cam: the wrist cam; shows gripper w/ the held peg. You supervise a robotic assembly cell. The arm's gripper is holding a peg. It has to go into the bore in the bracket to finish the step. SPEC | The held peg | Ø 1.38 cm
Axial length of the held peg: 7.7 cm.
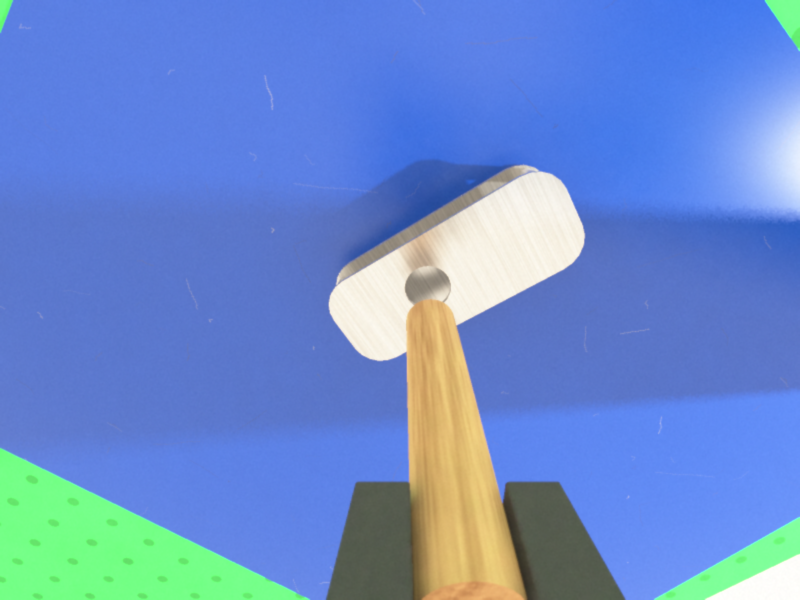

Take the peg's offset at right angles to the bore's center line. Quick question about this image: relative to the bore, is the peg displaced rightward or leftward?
It's displaced leftward.
